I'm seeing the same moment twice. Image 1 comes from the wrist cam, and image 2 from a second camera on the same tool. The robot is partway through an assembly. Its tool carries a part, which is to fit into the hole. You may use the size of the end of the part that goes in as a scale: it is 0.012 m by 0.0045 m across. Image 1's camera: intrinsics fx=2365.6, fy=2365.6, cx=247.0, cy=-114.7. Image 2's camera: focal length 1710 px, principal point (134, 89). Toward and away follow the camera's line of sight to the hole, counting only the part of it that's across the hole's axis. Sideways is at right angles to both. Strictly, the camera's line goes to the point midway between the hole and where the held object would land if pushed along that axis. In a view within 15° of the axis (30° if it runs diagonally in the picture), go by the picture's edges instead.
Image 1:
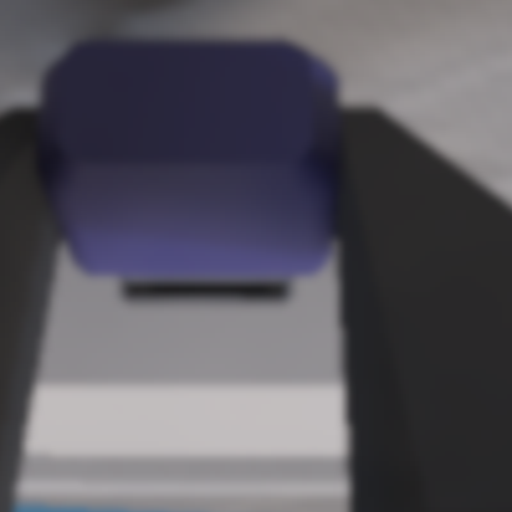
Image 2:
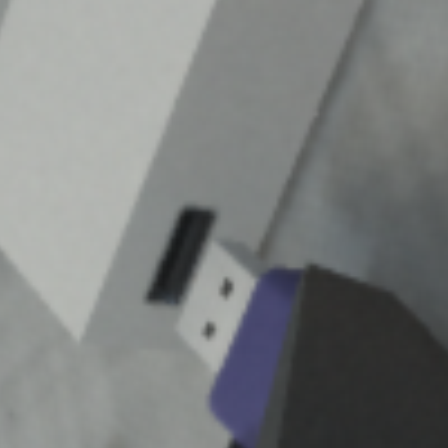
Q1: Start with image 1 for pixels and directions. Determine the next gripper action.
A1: It's lined up and straight, so guide it straight in.
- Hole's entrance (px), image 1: (206, 266)
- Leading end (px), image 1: (205, 249)
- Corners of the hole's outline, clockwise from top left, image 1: (126, 234), (287, 234), (287, 298), (125, 298)
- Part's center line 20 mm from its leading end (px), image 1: (197, 186)
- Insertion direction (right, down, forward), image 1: [0.01, 0.35, 0.94]
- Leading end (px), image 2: (208, 285)
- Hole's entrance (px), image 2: (181, 256)
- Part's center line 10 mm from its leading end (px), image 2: (254, 331)
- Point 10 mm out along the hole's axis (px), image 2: (224, 299)
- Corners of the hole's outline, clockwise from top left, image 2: (183, 206), (217, 211), (179, 304), (145, 301)
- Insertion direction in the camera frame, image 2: [-0.46, -0.40, 0.79]
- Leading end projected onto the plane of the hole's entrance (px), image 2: (180, 257)
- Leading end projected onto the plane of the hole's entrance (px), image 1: (208, 267)
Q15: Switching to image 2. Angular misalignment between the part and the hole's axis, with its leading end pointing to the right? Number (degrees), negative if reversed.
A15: -0.2
